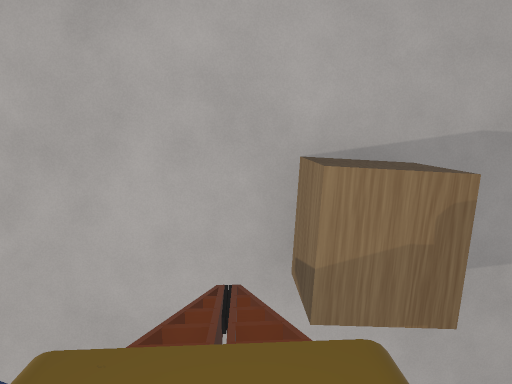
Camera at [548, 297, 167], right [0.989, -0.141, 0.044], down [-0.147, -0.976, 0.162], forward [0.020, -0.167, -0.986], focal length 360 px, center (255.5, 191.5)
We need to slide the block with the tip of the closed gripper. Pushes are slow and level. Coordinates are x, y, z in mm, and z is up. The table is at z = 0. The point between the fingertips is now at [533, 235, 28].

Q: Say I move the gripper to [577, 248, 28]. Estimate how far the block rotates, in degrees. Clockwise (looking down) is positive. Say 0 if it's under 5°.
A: 0
